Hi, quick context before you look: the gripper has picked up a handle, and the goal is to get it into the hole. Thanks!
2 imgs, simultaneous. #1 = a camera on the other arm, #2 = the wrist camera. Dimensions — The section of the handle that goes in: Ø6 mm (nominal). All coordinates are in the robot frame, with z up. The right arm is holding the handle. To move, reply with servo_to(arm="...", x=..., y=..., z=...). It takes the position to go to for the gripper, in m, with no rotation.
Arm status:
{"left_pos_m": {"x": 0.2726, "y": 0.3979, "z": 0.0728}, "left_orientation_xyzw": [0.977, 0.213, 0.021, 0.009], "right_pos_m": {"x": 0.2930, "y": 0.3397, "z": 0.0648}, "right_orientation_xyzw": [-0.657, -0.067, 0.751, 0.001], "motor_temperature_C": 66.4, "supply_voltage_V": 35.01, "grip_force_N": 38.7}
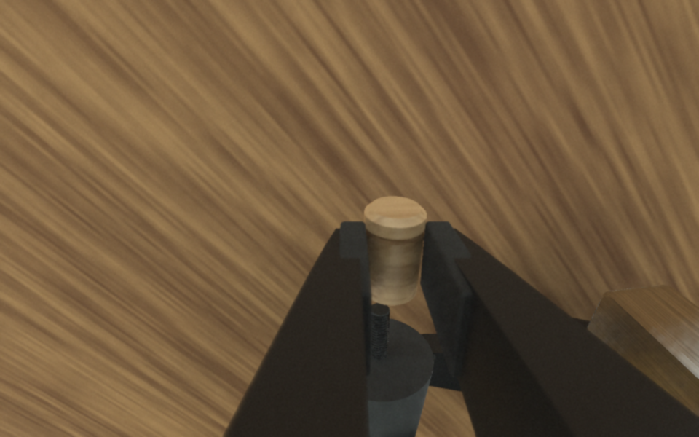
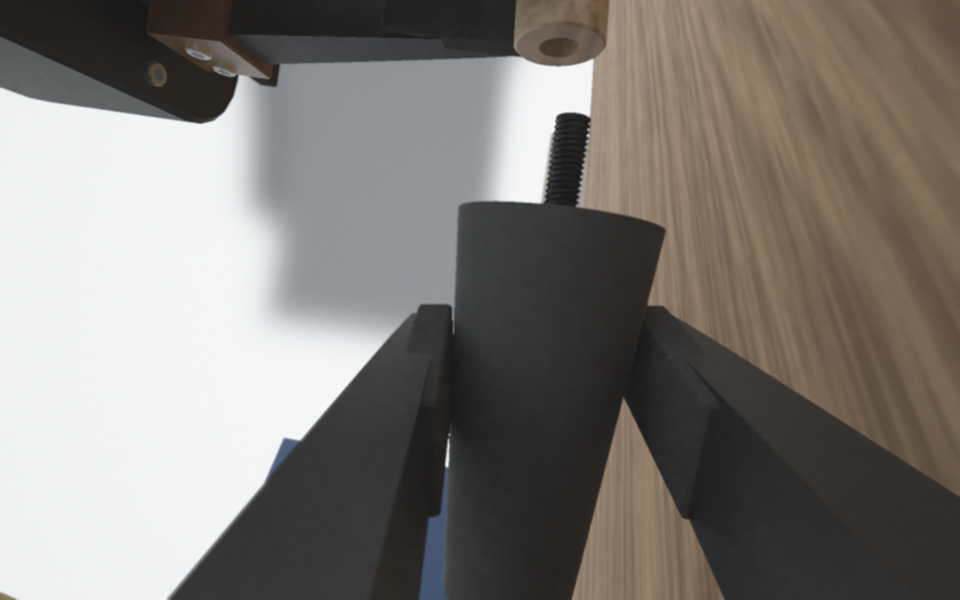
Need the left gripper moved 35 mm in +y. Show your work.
Now at {"x": 0.2726, "y": 0.3979, "z": 0.0728}
Move by {"x": 0.0000, "y": 0.0350, "z": 0.0000}
x: 0.2726 + 0.0000 = 0.2726
y: 0.3979 + 0.0350 = 0.4329
z: 0.0728 + 0.0000 = 0.0728
So: servo_to(arm="left", x=0.2726, y=0.4329, z=0.0728)
